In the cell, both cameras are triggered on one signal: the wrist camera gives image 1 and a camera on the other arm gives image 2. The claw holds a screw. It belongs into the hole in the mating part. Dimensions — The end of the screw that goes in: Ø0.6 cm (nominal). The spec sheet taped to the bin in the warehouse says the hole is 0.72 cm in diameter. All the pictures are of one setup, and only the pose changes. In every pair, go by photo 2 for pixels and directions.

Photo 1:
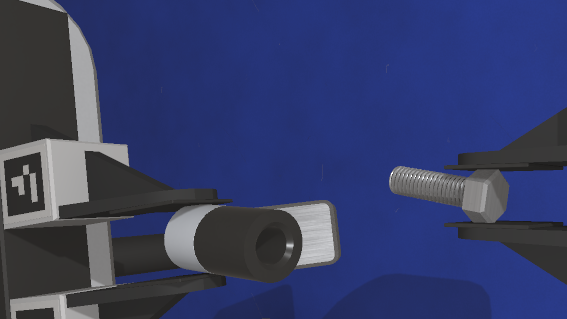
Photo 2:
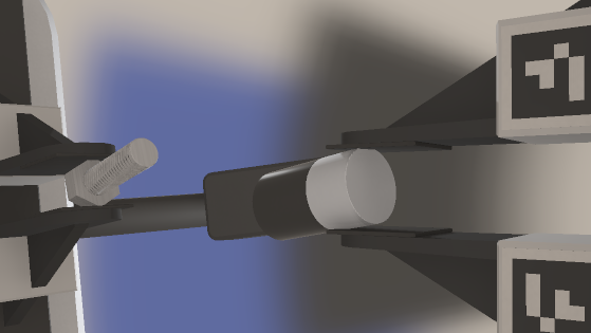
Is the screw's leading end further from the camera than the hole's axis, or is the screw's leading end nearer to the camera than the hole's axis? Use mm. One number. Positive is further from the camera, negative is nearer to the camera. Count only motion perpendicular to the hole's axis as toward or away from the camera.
-17.7
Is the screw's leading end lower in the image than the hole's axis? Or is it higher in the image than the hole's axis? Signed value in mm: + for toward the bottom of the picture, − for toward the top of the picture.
-17.2
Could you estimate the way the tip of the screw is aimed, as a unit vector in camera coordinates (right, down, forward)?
[0.72, -0.28, -0.64]

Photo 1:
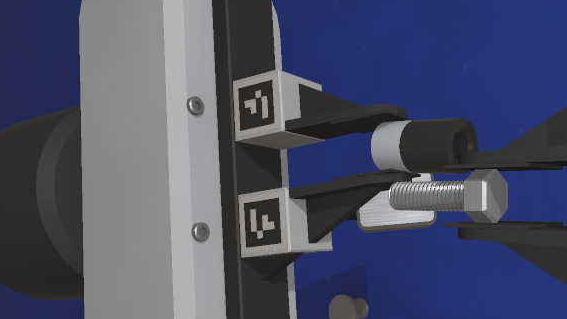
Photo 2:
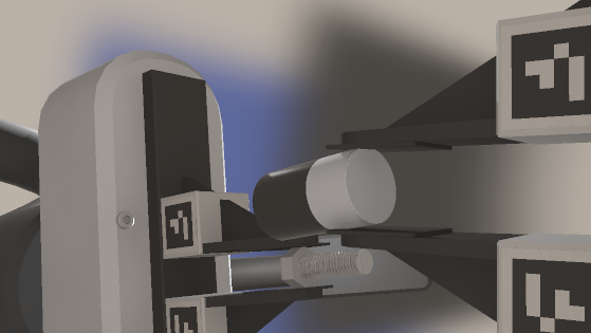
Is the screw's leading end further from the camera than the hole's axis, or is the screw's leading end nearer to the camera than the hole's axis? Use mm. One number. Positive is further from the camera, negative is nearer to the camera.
26.1
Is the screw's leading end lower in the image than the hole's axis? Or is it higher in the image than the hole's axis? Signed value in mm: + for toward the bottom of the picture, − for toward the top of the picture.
14.8
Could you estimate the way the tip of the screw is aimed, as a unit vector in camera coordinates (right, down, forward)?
[0.76, -0.14, -0.63]

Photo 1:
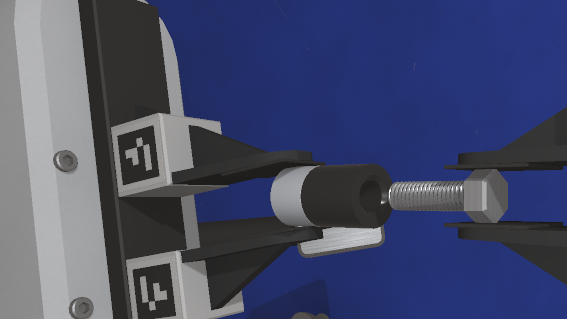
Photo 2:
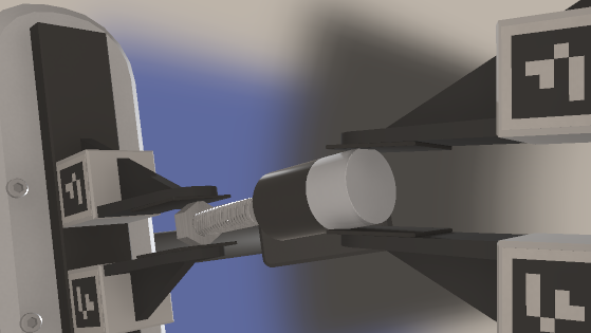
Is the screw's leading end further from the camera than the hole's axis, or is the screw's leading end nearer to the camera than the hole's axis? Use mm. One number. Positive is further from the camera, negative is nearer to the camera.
0.0
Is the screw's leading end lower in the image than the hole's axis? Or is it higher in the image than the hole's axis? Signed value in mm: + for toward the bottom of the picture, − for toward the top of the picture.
0.0
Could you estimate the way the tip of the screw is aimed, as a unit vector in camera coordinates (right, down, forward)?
[0.74, -0.17, -0.65]
